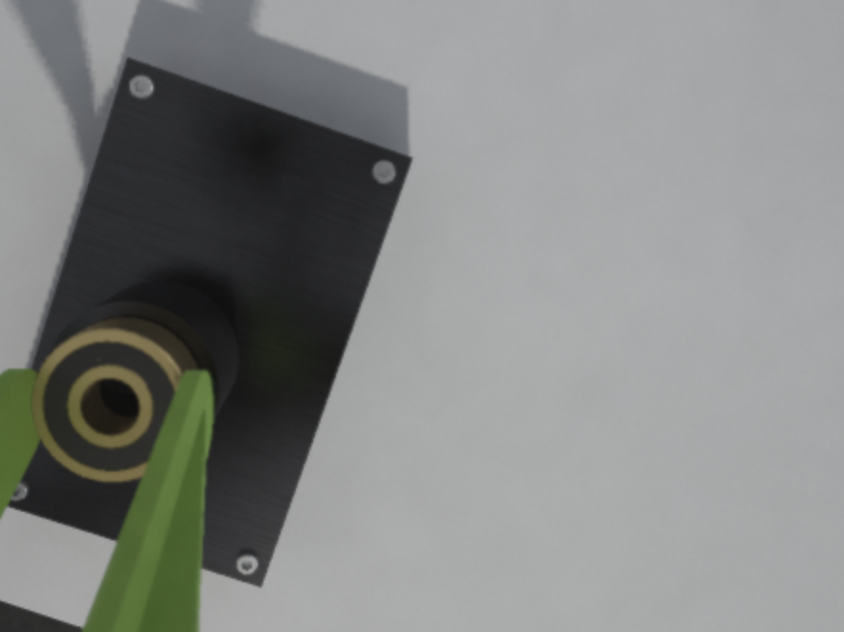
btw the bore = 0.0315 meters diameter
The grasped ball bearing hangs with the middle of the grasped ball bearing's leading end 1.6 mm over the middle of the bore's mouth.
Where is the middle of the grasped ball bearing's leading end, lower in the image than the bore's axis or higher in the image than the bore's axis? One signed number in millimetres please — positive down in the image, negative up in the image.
0.0
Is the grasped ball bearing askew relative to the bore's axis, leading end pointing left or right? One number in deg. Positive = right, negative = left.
0
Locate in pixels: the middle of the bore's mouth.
[130, 387]
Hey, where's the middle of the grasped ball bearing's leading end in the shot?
[127, 390]
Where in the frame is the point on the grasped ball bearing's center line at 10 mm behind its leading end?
[112, 404]
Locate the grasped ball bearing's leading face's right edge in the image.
[201, 389]
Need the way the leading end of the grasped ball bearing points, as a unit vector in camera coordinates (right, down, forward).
[-0.01, -0.11, 0.99]
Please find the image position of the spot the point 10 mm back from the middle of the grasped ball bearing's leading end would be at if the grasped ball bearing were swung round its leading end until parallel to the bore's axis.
[112, 405]
